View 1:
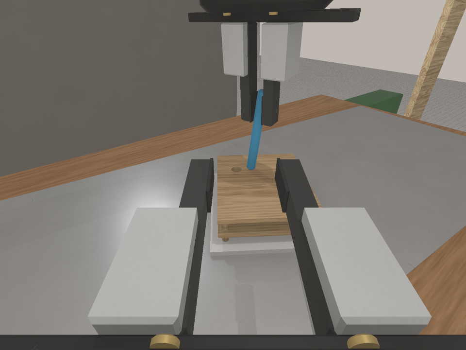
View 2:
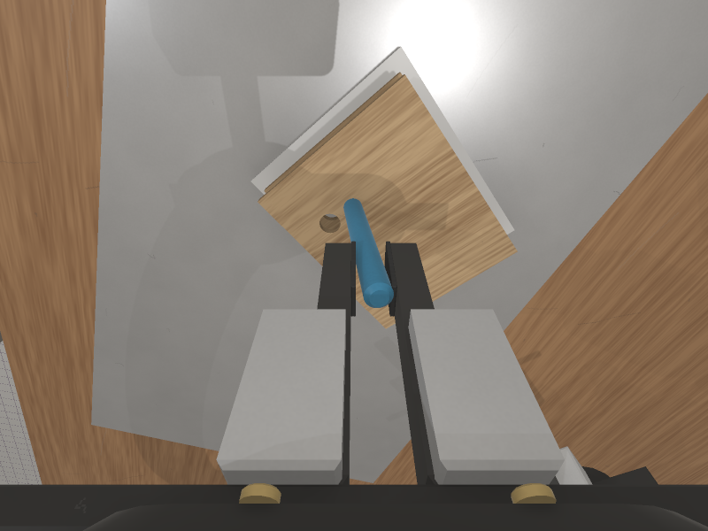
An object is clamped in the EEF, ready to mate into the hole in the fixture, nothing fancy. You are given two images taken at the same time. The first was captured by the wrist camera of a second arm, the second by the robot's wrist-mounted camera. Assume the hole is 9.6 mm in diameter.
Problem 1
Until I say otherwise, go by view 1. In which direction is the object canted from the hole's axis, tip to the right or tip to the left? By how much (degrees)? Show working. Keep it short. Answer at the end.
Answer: Tip at (250, 168)
50 mm back along its center line: (259, 117)
If it were straight, that would be at (252, 116)
The difference has a component of 6.3 px to the right
At about 1.21 px/mm, that's 6.3 / 1.21 = 5.2 mm
Its rear end leans asin(5.2 / 50) = 6° that way, so its tip points to the left
Answer: 6° left
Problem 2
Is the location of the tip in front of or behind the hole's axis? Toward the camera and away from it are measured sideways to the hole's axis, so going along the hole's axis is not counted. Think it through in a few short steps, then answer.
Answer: View 1: tip at (250, 168), hole at (236, 169)
View 2: tip at (352, 206), hole at (330, 223)
Let g be the gap along the axis, d the offset away from view 1's camera, and s the offset to the right in view 1
s ≈ 13.3 mm
In view 1 it looks 0.9 mm out along the axis: 0.85 g + 0.52 d - 0.02 s = 0.9
In view 2 it looks -8.7 mm out along the axis: 0.43 g - 0.68 d - 0.59 s = -8.7
Solving: g = 0.4 mm, d = 1.5 mm
Answer: Behind
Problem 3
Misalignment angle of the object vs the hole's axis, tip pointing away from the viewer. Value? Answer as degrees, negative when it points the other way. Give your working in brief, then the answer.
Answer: If it were straight, the object would be seen about 59° from end-on
It's seen about 59° from end-on
Its rear end leans 59 - 59 = 0°
Answer: 0
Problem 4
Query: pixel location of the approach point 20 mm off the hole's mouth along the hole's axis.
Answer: (236, 150)
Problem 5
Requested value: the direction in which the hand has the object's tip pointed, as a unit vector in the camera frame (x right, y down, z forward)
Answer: [-0.10, 0.83, 0.55]
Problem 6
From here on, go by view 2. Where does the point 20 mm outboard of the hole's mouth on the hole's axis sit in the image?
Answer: (327, 244)
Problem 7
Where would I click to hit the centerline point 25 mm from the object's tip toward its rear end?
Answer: (359, 228)
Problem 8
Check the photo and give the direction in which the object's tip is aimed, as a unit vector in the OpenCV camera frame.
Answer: [-0.10, -0.48, 0.87]
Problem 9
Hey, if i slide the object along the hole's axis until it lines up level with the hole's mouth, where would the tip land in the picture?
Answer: (352, 205)
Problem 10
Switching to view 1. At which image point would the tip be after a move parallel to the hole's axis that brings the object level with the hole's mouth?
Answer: (250, 168)
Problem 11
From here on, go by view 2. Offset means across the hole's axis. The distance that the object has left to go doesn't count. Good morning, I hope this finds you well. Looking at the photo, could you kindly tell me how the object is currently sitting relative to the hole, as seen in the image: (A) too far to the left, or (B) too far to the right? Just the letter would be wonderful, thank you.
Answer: B
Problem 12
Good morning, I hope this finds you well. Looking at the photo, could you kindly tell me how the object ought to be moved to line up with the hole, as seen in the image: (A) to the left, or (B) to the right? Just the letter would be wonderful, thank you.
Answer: A
